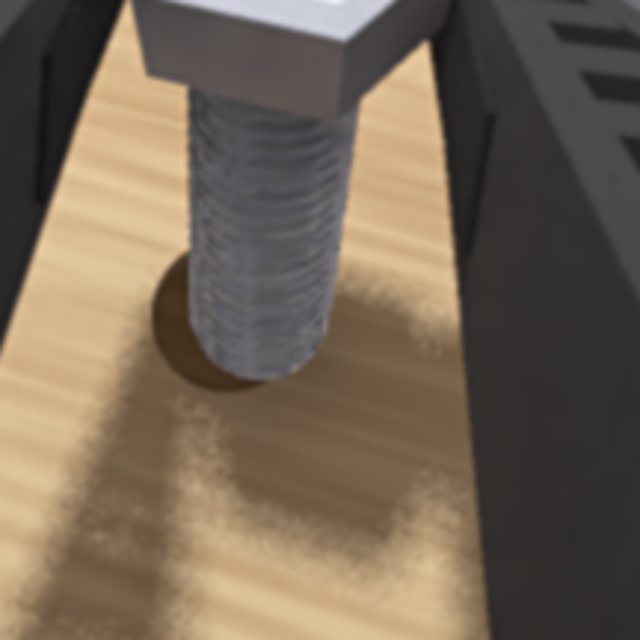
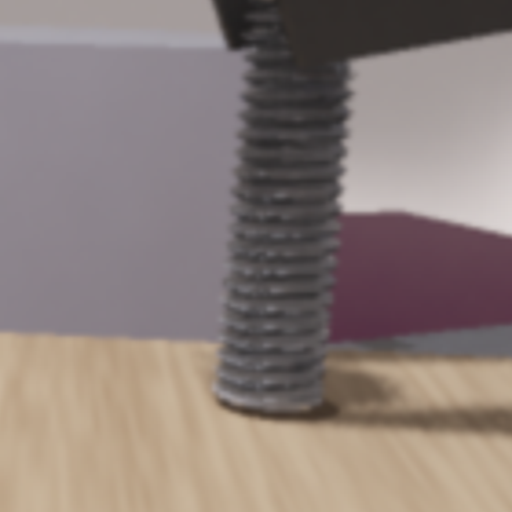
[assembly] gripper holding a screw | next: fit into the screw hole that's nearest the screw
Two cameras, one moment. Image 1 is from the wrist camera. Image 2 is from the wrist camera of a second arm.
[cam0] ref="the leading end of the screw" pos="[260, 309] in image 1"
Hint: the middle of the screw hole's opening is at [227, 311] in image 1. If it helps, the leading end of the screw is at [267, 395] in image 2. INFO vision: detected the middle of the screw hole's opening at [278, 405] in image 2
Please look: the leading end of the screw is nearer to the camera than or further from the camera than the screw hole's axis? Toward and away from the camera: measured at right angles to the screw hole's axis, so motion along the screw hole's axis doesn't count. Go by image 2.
further
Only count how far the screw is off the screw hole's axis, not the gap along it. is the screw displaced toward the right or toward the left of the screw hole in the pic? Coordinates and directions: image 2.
toward the left
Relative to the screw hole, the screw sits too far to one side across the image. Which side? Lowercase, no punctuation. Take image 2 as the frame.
left
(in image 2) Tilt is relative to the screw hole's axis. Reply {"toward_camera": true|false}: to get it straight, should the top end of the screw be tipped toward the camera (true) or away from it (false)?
{"toward_camera": false}
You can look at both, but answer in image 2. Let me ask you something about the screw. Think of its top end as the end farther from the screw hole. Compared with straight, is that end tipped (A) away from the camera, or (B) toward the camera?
B
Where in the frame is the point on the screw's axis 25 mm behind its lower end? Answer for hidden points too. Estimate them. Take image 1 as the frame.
[268, 185]
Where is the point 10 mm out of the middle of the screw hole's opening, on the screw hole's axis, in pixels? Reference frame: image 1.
[232, 266]
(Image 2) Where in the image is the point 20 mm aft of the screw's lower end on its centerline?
[280, 257]
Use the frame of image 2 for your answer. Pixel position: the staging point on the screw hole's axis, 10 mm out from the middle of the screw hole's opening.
[284, 335]
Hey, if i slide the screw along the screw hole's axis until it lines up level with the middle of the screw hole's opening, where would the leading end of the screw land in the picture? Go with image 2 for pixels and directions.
[267, 398]
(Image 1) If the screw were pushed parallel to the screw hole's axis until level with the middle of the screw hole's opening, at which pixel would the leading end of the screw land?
[260, 311]
